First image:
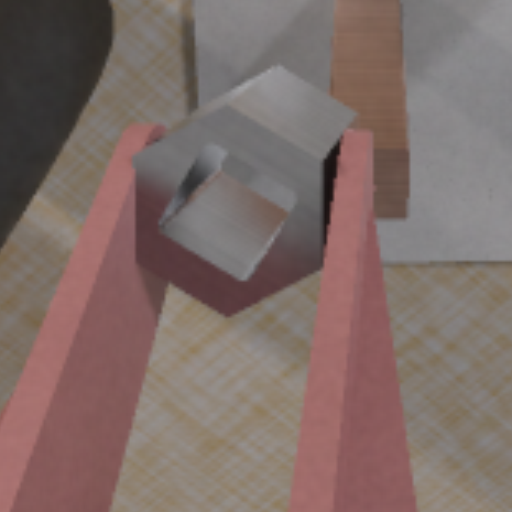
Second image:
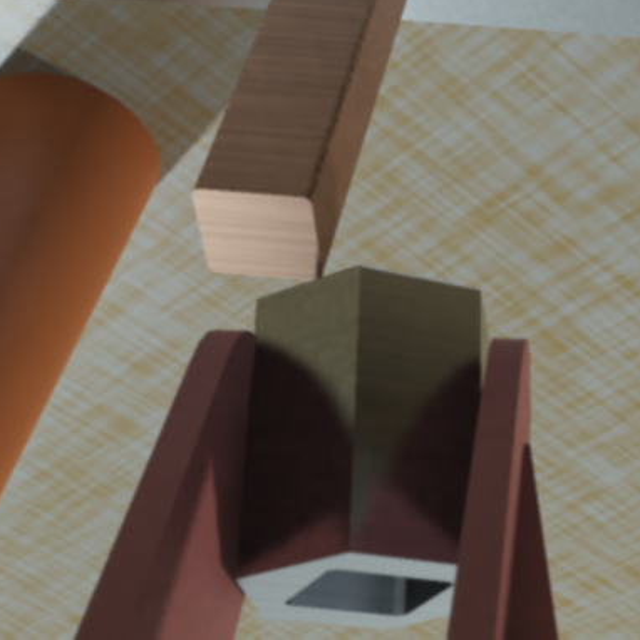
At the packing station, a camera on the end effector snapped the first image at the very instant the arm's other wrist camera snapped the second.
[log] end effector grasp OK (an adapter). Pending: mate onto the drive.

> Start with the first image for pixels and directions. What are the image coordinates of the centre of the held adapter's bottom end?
(278, 155)
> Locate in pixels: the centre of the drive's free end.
(367, 184)
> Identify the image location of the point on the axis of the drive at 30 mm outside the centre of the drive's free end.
(367, 355)
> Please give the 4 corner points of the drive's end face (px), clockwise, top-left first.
(325, 148), (409, 148), (408, 219), (326, 220)
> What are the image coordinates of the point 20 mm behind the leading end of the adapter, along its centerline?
(233, 204)
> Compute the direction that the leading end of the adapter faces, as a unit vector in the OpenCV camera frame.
[0.06, -0.12, 0.99]
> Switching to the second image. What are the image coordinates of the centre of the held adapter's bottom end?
(377, 319)
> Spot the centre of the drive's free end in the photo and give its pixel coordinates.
(258, 235)
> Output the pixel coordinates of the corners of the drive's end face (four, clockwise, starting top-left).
(190, 188), (310, 198), (323, 280), (209, 271)
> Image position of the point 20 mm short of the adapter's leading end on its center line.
(369, 560)
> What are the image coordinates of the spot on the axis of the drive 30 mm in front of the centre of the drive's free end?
(146, 553)
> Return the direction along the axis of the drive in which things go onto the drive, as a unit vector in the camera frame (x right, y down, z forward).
[0.08, -0.69, 0.72]
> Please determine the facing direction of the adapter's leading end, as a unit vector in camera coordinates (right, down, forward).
[-0.05, -0.87, 0.49]
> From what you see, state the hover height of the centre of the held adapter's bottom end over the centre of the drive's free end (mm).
2.9 mm
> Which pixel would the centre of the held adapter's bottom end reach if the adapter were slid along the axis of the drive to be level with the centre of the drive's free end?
(384, 292)
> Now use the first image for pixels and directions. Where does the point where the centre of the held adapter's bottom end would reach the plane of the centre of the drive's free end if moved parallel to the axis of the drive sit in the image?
(280, 142)
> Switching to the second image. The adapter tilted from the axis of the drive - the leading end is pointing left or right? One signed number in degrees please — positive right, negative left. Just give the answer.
-12
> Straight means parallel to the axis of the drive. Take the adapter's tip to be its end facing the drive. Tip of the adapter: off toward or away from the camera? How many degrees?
Toward, 13°
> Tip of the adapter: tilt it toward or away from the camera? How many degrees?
Away, 13°
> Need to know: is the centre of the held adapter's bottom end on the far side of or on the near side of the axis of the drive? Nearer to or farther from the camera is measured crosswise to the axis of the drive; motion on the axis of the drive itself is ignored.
far side
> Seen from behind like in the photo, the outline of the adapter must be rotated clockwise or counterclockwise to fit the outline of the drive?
counterclockwise
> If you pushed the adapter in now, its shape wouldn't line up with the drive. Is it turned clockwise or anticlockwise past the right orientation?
It's turned clockwise past it.
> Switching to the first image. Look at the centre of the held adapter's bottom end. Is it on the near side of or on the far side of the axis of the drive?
near side
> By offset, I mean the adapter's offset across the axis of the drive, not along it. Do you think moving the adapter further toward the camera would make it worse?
Yes
